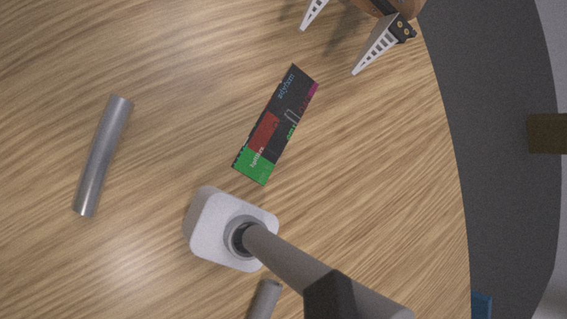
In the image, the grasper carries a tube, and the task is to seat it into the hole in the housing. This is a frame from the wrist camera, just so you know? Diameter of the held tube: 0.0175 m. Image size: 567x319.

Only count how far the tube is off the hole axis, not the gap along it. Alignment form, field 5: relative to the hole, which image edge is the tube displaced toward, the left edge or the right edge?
Right edge
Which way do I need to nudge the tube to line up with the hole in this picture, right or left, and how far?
Left, 2.1 mm
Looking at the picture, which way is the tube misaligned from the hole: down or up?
Up
